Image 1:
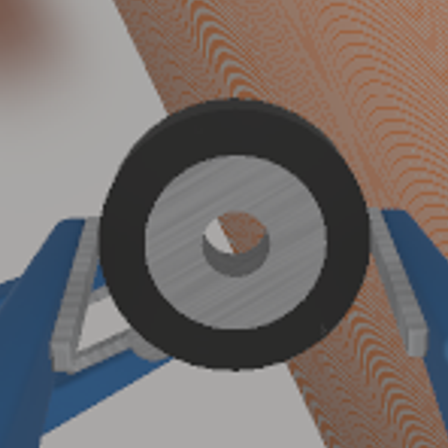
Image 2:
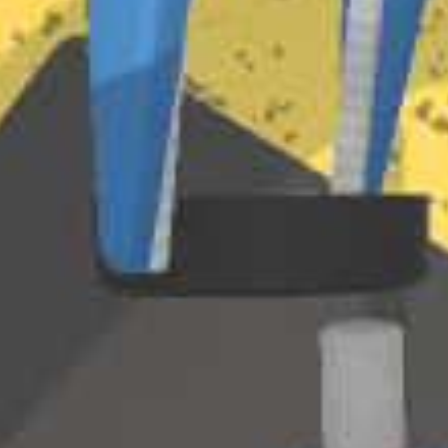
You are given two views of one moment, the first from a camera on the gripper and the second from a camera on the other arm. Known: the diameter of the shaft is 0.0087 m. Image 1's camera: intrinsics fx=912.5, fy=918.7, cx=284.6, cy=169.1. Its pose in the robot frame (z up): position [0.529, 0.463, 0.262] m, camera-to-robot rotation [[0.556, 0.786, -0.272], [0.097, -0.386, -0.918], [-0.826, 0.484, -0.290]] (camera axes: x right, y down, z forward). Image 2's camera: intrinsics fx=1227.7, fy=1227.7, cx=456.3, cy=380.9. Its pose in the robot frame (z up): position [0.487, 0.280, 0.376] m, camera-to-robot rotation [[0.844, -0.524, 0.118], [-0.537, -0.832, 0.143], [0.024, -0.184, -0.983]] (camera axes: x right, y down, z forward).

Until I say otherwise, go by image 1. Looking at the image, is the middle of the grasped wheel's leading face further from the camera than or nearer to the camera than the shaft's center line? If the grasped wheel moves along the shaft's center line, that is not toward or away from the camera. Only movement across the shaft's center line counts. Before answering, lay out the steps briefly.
Image 1: leading end at (234, 223), shaft at (153, 338)
Image 2: leading end at (264, 284), shaft at (361, 325)
Let g be the gap along the axis, d the offset away from image 1's camera, and s the offset to the right in image 1
s ≈ 10.2 mm
In image 1 it looks -20.2 mm out along the axis: 0.44 g + 0.89 d - 0.07 s = -20.2
In image 2 it looks 5.2 mm out along the axis: 0.99 g - 0.09 d + 0.12 s = 5.2
Solving: g = 1.9 mm, d = -22.9 mm
Final answer: nearer
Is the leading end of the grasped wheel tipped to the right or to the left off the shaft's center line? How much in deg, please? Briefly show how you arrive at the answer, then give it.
Leading end at (234, 223)
10 mm back along its center line: (236, 243)
If it were straight, that would be at (233, 245)
The difference has a component of 2.1 px to the right
At about 6.68 px/mm, that's 2.1 / 6.68 = 0.3 mm
Its rear end leans asin(0.3 / 10) = 2° that way, so its leading end points to the left
Final answer: 2 deg left
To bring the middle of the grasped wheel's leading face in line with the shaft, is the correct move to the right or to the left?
left
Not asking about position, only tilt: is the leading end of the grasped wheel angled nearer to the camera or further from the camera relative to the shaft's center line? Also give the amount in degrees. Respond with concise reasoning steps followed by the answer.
Leading end at (234, 223)
10 mm back along its center line: (236, 243)
If it were straight, that would be at (233, 245)
The difference has a component of 2.3 px nearer to the camera
At about 6.35 px/mm, that's 2.3 / 6.35 = 0.4 mm
Its rear end leans asin(0.4 / 10) = 2° that way, so its leading end points further from the camera
Final answer: 2 deg further
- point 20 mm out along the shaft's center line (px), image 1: (139, 399)
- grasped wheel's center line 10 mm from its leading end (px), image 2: (261, 201)
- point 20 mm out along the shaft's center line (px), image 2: (358, 132)
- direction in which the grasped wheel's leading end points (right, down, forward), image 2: [0.01, 0.99, 0.15]
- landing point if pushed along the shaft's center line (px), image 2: (265, 299)
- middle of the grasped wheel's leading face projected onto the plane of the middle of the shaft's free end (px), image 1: (234, 219)
